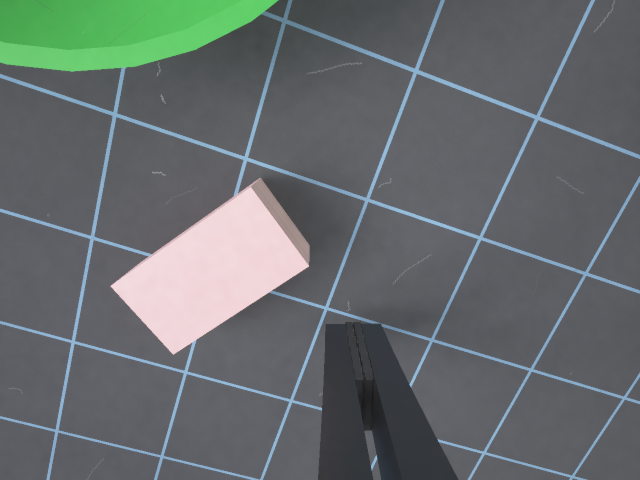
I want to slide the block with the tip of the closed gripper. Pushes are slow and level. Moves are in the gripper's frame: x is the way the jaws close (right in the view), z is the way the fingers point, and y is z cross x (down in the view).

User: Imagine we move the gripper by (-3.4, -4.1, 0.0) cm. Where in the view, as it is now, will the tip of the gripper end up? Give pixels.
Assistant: (231, 214)

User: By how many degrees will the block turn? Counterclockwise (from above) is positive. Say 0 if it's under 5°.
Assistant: 57
